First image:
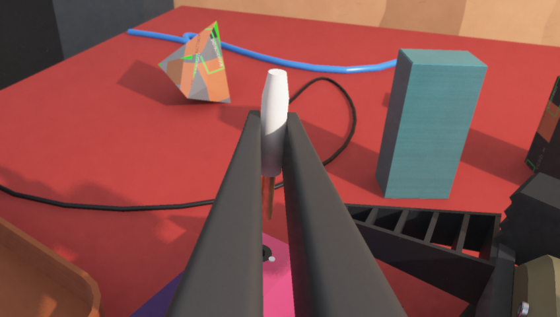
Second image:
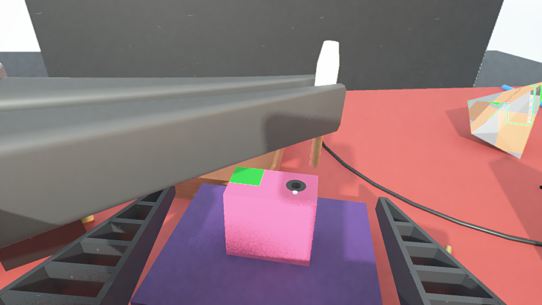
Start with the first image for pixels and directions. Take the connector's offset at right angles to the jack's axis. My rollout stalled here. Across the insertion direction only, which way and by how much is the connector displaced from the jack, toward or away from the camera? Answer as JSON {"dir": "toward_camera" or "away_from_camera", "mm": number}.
{"dir": "away_from_camera", "mm": 6}
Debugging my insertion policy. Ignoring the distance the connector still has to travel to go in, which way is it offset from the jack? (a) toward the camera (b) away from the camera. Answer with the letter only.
b
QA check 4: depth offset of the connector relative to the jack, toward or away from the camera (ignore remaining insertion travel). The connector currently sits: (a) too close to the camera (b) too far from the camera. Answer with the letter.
b
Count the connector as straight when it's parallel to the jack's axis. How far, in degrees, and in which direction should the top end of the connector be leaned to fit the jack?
1.9° to the left
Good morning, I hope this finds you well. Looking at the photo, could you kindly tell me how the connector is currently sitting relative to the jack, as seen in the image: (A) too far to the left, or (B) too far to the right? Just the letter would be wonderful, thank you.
B
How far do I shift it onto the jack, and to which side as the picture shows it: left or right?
2 mm to the left
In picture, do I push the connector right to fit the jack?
No
